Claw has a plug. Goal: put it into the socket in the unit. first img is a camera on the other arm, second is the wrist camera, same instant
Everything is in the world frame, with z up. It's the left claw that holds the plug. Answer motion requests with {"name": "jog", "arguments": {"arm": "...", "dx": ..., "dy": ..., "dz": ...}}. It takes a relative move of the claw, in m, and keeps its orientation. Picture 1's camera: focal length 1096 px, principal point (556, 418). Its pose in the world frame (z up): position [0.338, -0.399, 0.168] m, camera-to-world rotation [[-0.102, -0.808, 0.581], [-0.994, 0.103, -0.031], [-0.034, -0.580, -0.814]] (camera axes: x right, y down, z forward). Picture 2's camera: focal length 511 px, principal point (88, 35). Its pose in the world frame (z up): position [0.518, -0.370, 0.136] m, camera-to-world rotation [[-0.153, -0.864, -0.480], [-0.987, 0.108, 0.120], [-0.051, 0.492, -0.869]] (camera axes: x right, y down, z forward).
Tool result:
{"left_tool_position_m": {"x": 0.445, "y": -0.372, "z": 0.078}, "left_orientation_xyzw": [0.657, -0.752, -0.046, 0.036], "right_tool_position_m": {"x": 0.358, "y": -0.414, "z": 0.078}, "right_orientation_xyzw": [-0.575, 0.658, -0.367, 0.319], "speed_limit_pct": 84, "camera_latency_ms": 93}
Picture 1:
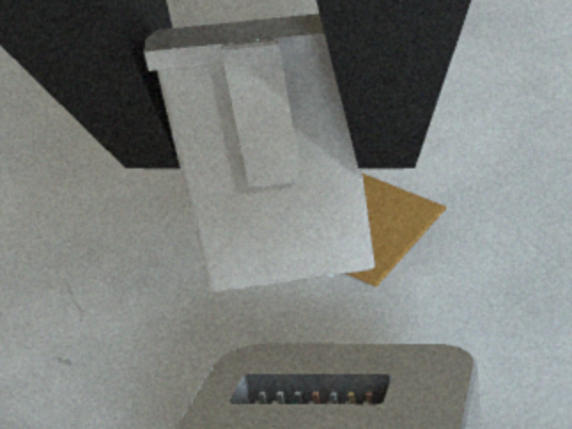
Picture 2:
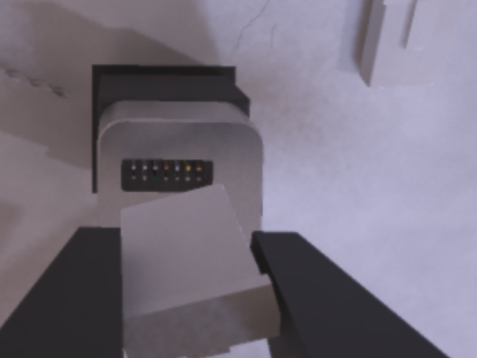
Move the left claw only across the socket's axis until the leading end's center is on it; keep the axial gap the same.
{"name": "jog", "arguments": {"arm": "left", "dx": 0.000, "dy": 0.000, "dz": 0.000}}

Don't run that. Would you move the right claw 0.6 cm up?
{"name": "jog", "arguments": {"arm": "right", "dx": 0.000, "dy": 0.000, "dz": 0.006}}

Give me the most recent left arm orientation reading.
[0.657, -0.752, -0.046, 0.036]
